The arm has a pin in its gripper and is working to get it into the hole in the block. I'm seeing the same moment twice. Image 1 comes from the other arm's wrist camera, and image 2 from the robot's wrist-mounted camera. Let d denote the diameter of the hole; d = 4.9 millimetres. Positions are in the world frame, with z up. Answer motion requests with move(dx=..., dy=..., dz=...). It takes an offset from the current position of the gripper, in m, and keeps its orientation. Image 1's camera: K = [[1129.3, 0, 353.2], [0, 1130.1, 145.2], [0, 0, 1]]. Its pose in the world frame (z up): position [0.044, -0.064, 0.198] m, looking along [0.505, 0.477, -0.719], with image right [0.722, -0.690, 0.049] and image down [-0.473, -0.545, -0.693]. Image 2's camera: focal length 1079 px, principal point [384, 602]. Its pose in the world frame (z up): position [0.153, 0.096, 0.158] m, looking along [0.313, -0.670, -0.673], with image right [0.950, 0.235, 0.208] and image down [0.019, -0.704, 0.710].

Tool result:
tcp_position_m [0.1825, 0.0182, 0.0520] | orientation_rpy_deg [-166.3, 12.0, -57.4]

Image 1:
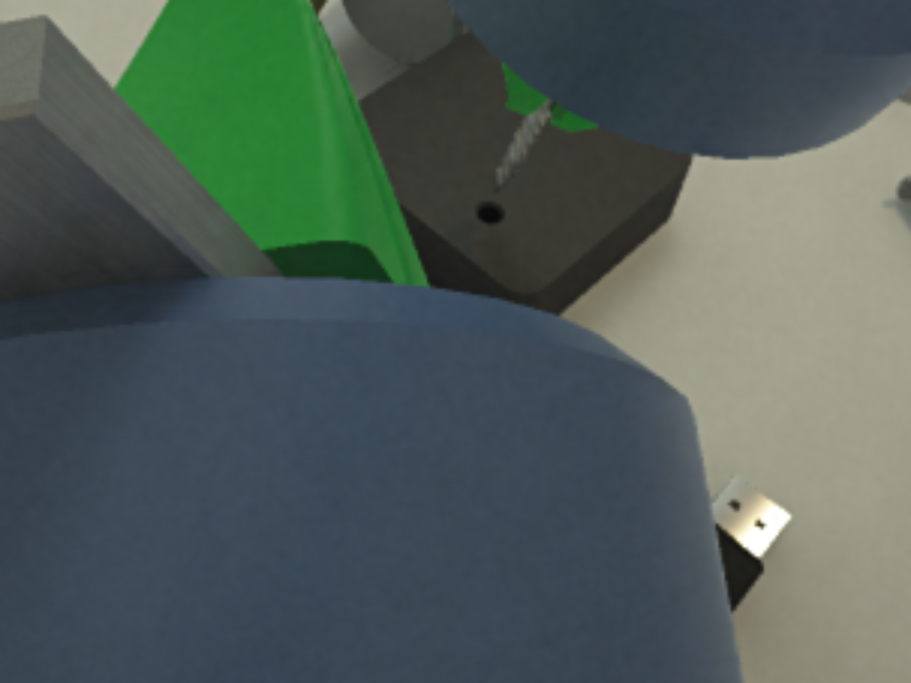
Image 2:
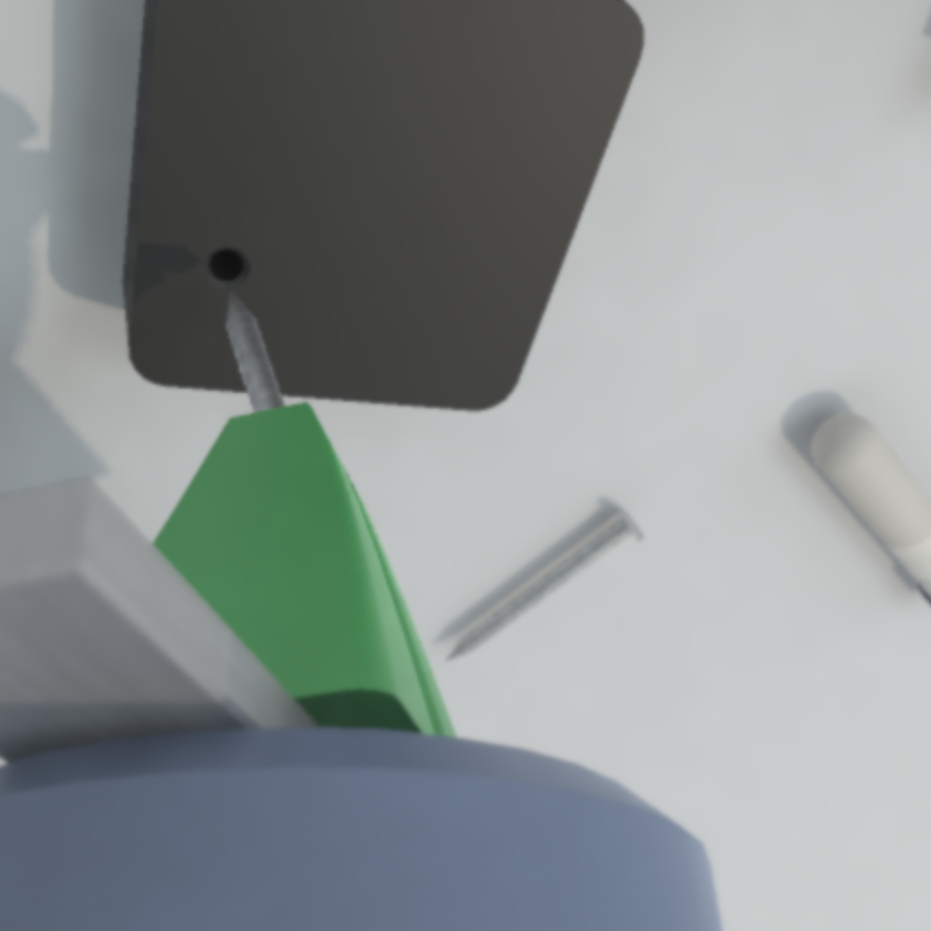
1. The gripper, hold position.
move(dx=0.0000, dy=0.0000, dz=0.0000)

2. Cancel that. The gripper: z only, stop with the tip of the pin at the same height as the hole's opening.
move(dx=0.0000, dy=0.0000, dz=-0.0066)
